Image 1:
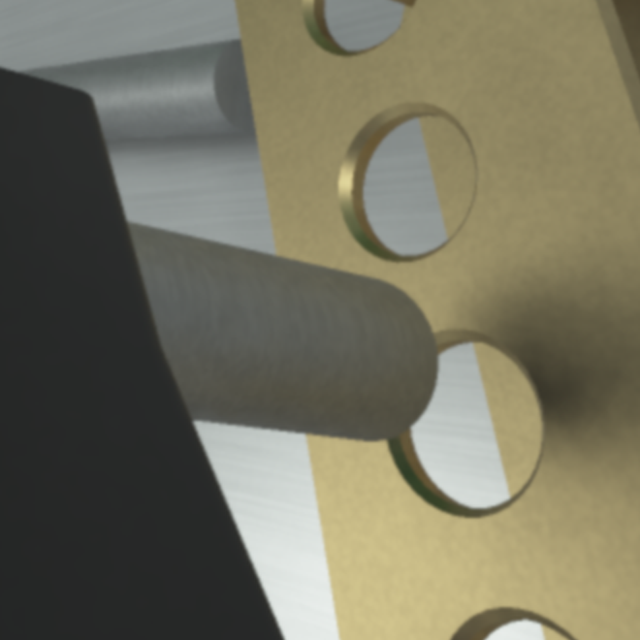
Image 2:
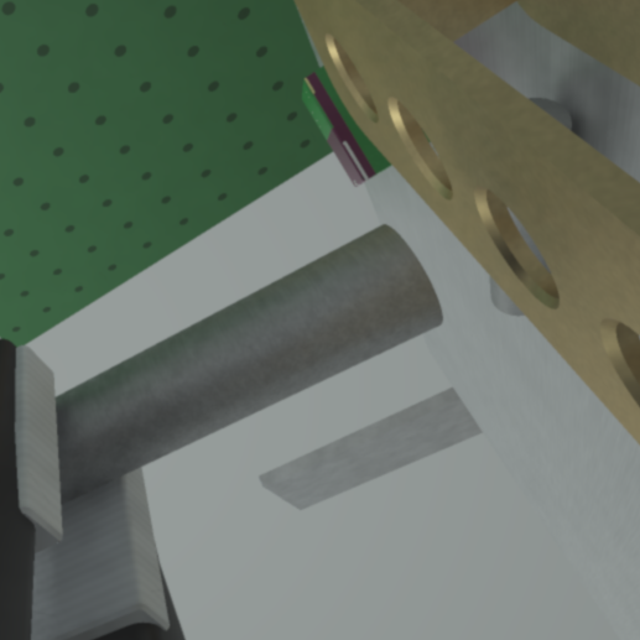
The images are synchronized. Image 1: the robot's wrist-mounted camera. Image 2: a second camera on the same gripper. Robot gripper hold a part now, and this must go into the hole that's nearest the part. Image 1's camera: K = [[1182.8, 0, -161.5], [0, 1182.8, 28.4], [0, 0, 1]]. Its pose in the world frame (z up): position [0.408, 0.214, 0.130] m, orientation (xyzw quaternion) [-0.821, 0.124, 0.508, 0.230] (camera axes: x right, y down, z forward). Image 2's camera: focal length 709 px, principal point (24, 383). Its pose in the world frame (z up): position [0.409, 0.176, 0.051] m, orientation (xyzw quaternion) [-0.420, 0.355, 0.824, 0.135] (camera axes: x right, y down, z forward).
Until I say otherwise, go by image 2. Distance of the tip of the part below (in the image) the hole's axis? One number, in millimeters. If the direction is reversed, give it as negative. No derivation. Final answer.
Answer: -2.8
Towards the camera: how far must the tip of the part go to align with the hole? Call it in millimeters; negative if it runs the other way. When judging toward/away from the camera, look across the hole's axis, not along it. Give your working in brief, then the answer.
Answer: Image 2: leading end at (410, 274), hole at (515, 247)
Image 1: leading end at (362, 357), hole at (458, 420)
Let g be the gap along the axis, d the offset away from image 2's camera, and s the offset downward in image 2
s ≈ -2.8 mm
In image 2 it looks 10.4 mm out along the axis: 0.98 g + 0.2 d = 10.4
In image 1 it looks 7.7 mm out along the axis: 0.61 g + 0.73 d + 0.3 s = 7.7
Solving: g = 9.9 mm, d = 3.4 mm
So: +3.4
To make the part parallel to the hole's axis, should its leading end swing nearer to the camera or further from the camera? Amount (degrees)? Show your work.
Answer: If it were straight, the part would be seen about 85° from end-on
It's seen about 78° from end-on
Its tail end leans 85 - 78 = 7° nearer to the camera, so its leading end points further from the camera
So: nearer, 7°
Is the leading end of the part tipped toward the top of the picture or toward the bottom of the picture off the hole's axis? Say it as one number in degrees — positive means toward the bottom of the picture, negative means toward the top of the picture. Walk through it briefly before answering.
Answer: Leading end at (410, 274)
30 mm back along its center line: (188, 385)
If it were straight, that would be at (195, 389)
The difference has a component of 5.7 px toward the top of the picture
At about 7.32 px/mm, that's 5.7 / 7.32 = 0.8 mm
Its tail end leans asin(0.8 / 30) = 2° that way, so its leading end points toward the bottom of the picture
So: +2
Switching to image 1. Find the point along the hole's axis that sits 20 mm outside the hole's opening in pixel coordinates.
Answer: (291, 390)
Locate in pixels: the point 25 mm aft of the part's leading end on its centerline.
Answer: (163, 322)
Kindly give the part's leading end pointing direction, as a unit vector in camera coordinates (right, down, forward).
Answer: [0.84, 0.24, 0.49]
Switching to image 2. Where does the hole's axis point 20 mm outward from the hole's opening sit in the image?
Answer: (343, 336)
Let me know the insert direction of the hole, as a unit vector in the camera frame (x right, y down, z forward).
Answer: [0.79, -0.47, -0.40]
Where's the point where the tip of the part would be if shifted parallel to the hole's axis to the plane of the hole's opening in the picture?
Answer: (495, 229)
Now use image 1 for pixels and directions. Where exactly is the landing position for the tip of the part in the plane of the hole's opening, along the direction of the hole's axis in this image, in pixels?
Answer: (441, 373)
